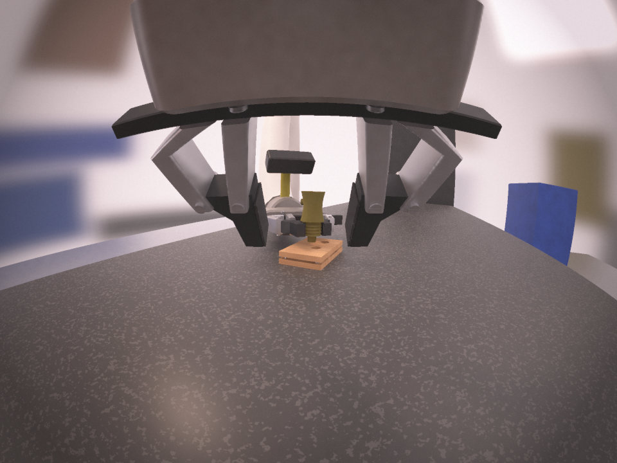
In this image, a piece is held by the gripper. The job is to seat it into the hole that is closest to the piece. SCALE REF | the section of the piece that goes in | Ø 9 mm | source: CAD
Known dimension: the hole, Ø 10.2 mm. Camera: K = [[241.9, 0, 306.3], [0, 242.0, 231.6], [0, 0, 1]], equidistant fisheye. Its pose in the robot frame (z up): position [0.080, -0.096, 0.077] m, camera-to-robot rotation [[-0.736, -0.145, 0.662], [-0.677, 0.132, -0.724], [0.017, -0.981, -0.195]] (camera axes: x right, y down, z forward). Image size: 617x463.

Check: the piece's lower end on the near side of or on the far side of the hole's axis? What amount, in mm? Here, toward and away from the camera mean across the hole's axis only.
Unclear from this view: probably between 1.0 mm to the near side and 17.0 mm to the far side. I'd look again from closer, or from another side.
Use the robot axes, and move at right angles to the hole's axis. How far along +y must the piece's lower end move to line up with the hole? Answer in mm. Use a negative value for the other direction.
-0.1
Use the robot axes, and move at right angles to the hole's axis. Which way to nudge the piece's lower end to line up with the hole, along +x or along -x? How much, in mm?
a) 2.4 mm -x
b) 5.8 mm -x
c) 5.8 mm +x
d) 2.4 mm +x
b
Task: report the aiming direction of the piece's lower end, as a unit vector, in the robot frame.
[0.01, 0.01, -1.00]
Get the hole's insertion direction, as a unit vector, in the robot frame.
[0.00, 0.00, -1.00]
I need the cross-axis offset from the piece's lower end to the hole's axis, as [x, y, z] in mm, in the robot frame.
[-5.8, -0.1, 0.0]
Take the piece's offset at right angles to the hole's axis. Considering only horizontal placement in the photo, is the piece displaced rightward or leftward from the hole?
It's displaced leftward.
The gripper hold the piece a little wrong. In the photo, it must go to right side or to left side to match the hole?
Right side
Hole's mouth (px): x=315, y=247
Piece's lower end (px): x=311, y=241
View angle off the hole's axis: 75°
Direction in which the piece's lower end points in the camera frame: [-0.03, 0.98, 0.19]
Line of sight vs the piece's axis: 77°
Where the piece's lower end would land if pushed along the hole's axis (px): x=311, y=246
